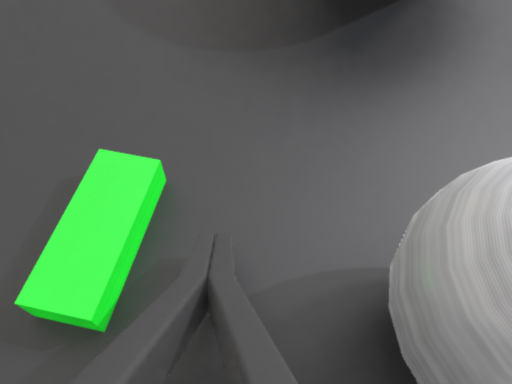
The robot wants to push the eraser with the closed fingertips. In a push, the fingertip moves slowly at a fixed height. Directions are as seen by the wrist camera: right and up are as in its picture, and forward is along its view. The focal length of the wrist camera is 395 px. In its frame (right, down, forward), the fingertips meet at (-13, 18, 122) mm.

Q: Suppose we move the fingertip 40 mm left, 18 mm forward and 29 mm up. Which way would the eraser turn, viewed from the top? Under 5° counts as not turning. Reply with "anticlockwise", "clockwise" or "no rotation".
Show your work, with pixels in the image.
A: The push goes from (215, 250) to (106, 161).
In the image, it goes mostly left.
The center of mass is at (101, 232).
The push's line passes above the center of mass.
Pushing left, above the center of mass, turns it counterclockwise.
Answer: anticlockwise
